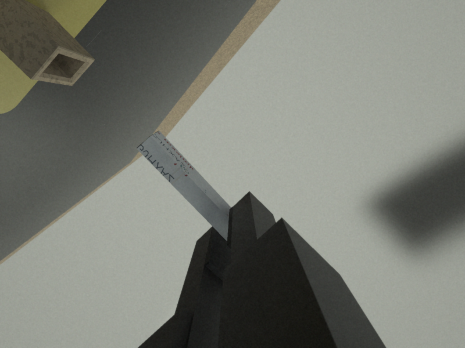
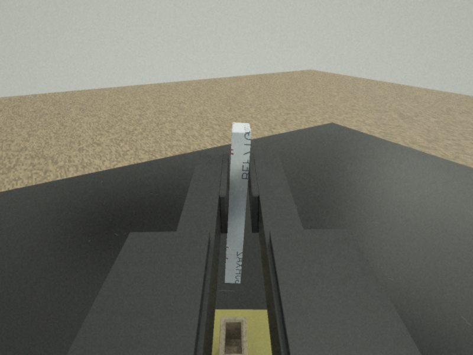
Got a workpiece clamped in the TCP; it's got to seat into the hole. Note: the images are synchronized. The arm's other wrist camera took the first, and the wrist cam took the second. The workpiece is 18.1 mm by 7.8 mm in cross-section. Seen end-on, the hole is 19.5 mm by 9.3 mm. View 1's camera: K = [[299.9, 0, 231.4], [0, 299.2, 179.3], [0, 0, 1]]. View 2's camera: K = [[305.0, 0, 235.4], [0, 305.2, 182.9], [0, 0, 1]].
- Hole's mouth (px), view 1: [66, 69]
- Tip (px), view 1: [148, 138]
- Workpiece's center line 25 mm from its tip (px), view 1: [188, 180]
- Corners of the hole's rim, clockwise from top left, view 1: [59, 55], [87, 64], [72, 80], [42, 74]
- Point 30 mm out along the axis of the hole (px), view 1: [125, 126]
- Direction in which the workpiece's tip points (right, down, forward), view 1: [-0.65, -0.72, -0.23]
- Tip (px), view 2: [232, 271]
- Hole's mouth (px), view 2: [233, 335]
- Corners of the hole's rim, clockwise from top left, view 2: [225, 320], [241, 320], [241, 352], [224, 352]
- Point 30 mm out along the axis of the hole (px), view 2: [233, 297]
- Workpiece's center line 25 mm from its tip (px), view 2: [235, 231]
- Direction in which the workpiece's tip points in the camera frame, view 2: [-0.05, 0.92, 0.39]
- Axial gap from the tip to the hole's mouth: 38 mm
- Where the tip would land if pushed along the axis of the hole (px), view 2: [232, 320]
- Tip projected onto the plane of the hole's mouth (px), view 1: [81, 71]
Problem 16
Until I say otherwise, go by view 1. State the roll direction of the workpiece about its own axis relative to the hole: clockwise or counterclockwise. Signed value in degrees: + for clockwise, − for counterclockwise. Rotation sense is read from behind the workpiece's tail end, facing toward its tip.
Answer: 0.0
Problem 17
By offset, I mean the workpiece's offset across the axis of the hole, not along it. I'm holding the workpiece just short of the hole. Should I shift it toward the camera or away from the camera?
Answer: I should shift it toward the camera.
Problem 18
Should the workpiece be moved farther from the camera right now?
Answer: No
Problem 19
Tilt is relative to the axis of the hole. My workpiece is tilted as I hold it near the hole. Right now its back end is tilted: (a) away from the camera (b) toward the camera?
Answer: a
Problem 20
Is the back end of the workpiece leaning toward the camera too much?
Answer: No
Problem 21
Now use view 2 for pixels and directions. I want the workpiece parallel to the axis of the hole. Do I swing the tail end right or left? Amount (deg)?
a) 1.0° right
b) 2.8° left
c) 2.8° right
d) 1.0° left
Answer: b
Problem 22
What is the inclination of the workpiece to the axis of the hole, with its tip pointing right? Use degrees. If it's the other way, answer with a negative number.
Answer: -2.8
